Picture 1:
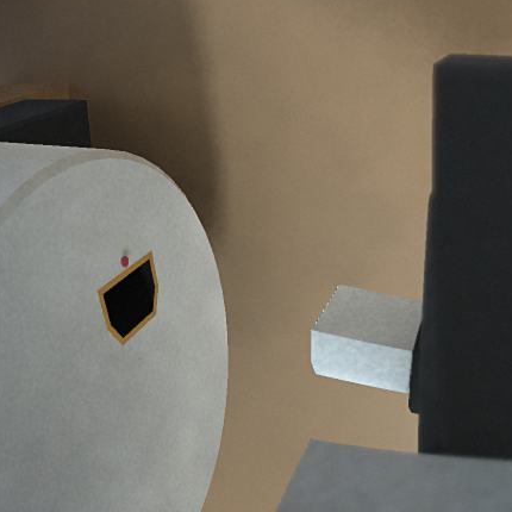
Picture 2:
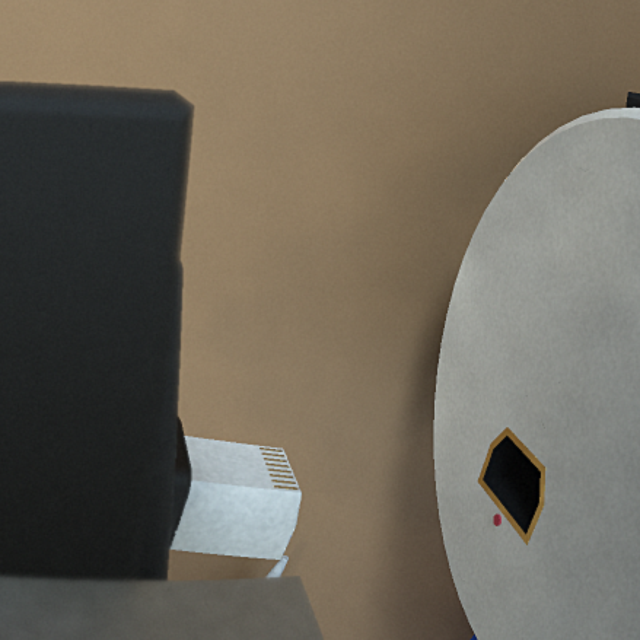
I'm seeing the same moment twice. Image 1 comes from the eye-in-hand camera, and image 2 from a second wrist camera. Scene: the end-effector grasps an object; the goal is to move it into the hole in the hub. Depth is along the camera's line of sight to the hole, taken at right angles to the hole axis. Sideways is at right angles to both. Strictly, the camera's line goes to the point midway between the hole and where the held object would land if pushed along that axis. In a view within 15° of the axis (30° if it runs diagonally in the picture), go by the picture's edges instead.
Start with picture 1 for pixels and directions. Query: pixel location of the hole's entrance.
(132, 300)

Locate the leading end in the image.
(324, 331)

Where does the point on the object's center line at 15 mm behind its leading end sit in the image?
(412, 349)

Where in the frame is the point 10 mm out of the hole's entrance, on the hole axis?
(174, 308)

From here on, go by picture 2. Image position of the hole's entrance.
(513, 480)

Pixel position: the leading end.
(281, 498)

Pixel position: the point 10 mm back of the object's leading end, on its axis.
(214, 491)

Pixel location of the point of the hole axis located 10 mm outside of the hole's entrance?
(462, 485)

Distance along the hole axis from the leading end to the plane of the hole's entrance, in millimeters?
40.0 mm

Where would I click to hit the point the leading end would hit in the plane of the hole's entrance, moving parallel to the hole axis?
(514, 479)

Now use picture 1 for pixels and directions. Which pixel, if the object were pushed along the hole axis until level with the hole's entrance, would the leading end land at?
(132, 300)

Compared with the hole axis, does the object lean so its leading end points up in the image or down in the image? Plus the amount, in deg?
Up, 6°

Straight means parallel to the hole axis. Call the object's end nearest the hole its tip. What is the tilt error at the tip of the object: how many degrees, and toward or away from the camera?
6° toward the camera

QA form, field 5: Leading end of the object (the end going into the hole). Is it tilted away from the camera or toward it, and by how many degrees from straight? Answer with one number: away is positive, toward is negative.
-6°

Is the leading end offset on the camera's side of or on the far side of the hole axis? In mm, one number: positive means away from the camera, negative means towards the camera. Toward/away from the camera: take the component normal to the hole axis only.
0.0
